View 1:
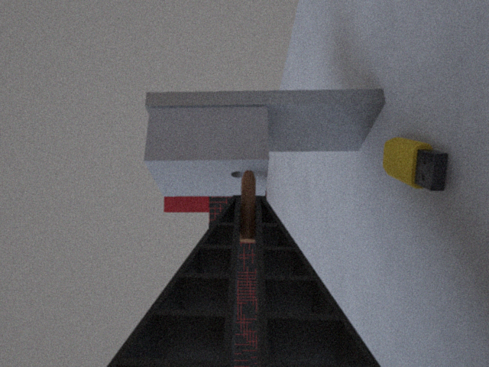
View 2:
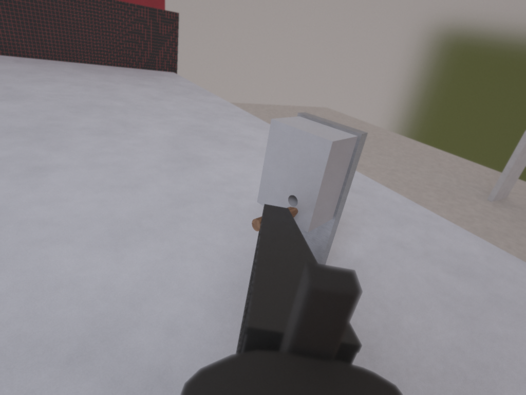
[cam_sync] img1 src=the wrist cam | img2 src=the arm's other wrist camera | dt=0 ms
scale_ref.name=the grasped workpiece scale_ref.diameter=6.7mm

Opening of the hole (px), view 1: (238, 174)
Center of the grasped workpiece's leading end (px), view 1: (248, 171)
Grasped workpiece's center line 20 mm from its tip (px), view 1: (248, 212)
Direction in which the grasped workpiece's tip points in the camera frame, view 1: [0.03, -0.93, 0.36]
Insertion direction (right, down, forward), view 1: [0.01, -0.92, 0.40]
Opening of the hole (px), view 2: (292, 200)
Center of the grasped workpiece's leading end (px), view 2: (295, 210)
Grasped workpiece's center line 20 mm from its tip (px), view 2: (272, 219)
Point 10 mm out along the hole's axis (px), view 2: (282, 205)
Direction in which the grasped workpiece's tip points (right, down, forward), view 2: [0.70, -0.20, 0.69]
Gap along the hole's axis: 0.0002 m
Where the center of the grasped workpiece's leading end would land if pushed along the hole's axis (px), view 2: (295, 210)
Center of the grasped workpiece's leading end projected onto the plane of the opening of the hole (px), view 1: (248, 171)

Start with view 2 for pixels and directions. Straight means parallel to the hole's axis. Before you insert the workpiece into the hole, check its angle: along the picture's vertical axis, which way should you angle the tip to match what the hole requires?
Up

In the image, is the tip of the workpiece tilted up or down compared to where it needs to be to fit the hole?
down
